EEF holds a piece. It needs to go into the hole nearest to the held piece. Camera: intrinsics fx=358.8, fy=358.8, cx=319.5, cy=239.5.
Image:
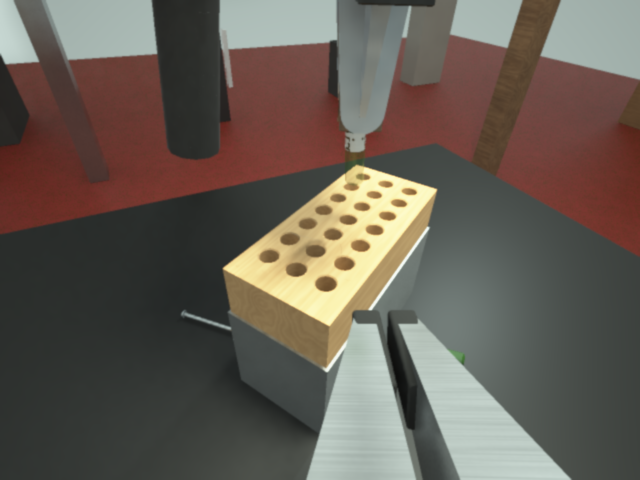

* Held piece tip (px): (354, 181)
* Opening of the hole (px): (348, 219)
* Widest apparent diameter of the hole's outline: 18 px
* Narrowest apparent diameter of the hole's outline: 10 px
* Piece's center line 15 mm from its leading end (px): (354, 156)
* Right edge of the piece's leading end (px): (362, 181)
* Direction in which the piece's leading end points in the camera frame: [0.03, 0.78, 0.63]
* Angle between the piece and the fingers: 3°
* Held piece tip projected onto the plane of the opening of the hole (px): (350, 220)
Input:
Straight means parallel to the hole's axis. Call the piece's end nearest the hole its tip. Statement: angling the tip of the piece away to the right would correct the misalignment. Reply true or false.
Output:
false
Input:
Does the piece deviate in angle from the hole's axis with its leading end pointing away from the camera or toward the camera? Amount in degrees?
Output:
1° away
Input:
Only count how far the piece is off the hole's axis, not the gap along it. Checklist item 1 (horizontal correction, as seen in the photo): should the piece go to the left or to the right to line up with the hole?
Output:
Left
